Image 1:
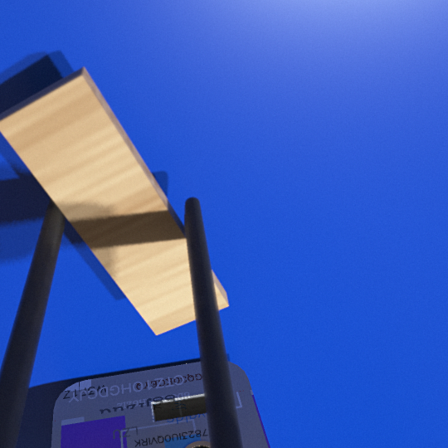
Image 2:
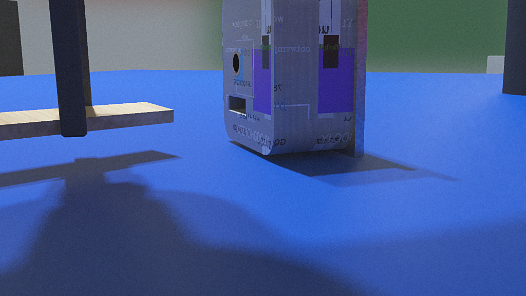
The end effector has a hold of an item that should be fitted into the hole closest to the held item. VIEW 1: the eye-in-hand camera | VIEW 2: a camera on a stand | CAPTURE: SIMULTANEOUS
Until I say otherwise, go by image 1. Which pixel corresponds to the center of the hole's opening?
[191, 405]
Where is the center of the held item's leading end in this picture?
[191, 314]
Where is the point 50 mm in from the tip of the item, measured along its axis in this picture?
[99, 181]
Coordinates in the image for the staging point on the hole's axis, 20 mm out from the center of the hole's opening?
[184, 360]
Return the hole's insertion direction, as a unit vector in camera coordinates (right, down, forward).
[0.14, 0.84, 0.53]
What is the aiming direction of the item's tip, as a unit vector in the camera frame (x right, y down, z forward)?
[0.49, 0.72, 0.50]
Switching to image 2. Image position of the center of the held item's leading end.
[159, 111]
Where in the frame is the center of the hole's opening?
[236, 104]
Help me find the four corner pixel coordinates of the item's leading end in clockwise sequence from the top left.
[146, 101], [174, 109], [173, 122], [146, 113]
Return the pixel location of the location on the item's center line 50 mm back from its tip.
[47, 121]
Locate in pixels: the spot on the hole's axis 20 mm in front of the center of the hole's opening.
[194, 106]
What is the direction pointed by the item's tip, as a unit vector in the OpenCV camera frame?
[0.73, -0.12, 0.68]
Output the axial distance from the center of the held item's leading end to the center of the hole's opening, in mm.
35.4 mm
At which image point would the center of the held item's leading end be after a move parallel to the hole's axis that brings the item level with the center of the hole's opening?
[234, 108]
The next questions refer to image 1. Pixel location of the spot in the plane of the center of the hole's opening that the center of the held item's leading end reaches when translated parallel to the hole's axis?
[201, 398]
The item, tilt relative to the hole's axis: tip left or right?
Right
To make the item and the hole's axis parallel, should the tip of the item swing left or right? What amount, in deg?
Left, 21 deg
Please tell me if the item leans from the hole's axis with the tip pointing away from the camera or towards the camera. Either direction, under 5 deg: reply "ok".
ok
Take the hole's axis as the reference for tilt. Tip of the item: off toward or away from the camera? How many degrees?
Away, 2°
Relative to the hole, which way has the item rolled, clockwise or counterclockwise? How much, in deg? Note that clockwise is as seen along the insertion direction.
Clockwise, 5 deg
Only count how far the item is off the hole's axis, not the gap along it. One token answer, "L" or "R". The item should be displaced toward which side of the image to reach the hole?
L
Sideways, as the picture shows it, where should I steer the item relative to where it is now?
Further left
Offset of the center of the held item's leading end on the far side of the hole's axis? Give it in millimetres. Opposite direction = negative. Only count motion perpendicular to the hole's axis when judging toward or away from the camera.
2.2
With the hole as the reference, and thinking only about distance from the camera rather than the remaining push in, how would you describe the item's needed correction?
Closer to the camera
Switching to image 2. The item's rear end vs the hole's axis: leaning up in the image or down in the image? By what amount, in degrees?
Down, 2 deg
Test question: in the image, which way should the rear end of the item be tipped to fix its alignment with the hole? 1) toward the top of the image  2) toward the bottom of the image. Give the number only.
1
